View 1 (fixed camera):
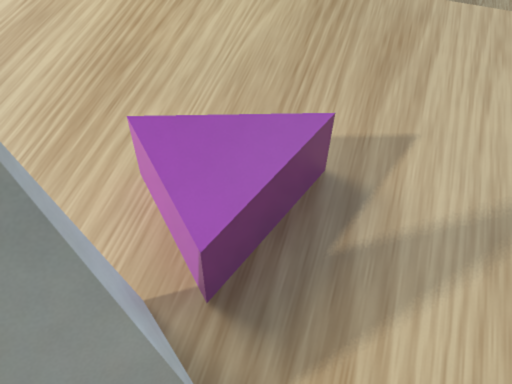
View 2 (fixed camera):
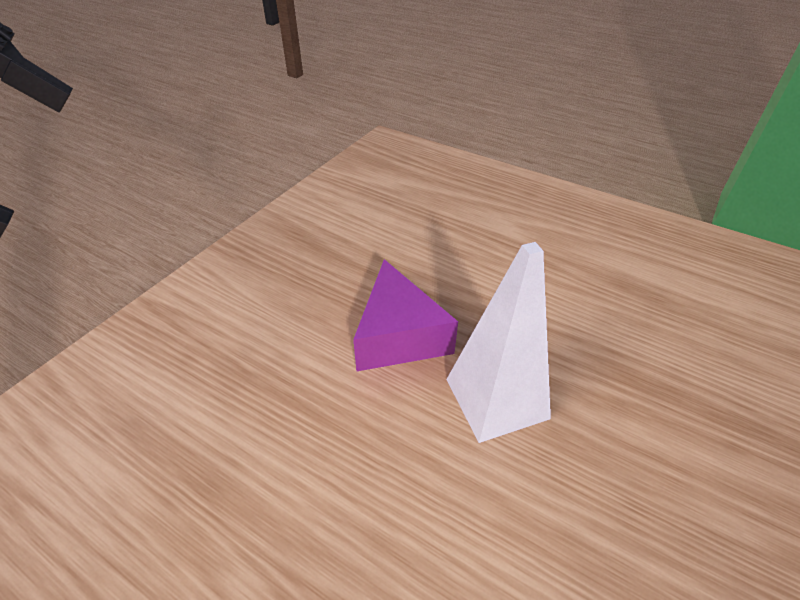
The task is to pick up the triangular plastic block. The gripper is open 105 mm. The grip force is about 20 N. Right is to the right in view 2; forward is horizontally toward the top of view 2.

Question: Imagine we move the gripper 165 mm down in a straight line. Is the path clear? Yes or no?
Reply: No
